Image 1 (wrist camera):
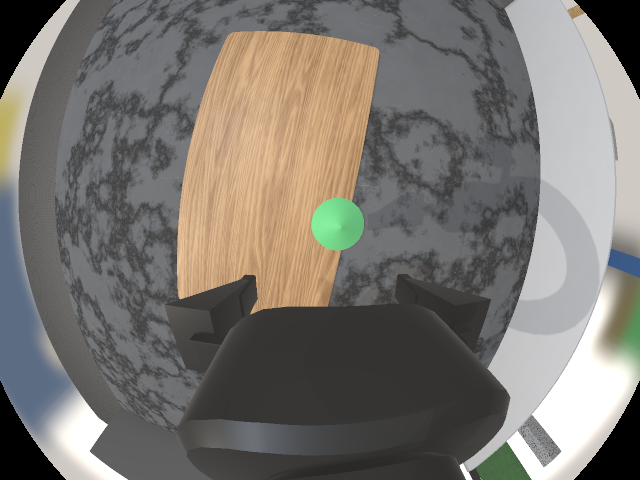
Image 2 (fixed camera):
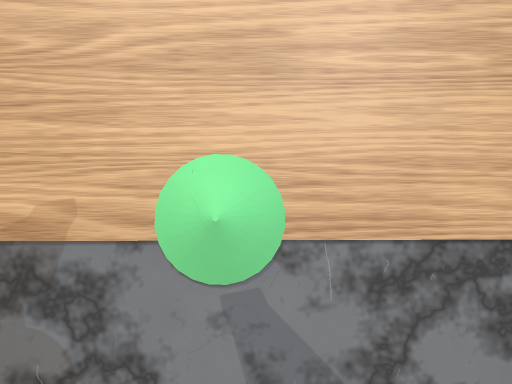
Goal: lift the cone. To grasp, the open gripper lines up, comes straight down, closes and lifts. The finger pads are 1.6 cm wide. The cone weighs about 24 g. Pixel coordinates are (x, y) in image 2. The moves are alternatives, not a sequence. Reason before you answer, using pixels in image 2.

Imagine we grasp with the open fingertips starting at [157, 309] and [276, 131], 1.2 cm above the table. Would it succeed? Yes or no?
Way in: clear.
The fingers overlap it by 1.1 cm from their tips.
They meet a corner or a slope.
That's too steep for friction to hold.
Answer: No

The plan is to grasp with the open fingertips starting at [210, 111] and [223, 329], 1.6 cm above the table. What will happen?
Way in: clear.
The fingers overlap it by 0.7 cm from their tips.
They meet a corner or a slope.
That's too steep for friction to hold.
Answer: It slips out of the fingers as they lift.
